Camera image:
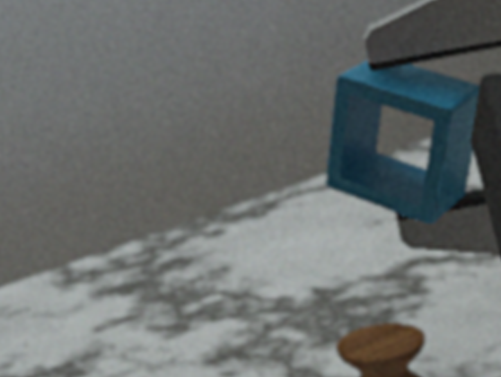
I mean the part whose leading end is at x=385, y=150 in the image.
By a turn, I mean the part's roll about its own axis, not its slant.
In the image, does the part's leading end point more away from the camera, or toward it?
Toward

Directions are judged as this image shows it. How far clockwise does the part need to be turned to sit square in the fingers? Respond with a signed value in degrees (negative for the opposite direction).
-19
